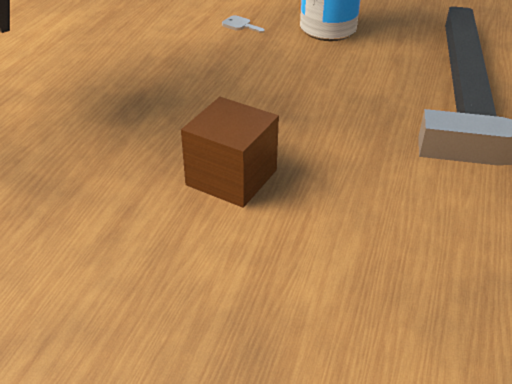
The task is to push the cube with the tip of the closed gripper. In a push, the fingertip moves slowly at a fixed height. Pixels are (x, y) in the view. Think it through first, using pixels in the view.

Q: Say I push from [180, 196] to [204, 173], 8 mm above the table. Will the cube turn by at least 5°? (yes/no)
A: Center of mass: [231, 151]
Looking along the push, its line passes 13 mm left of the center of mass.
Pushing on the left turns it clockwise.
Answer: yes
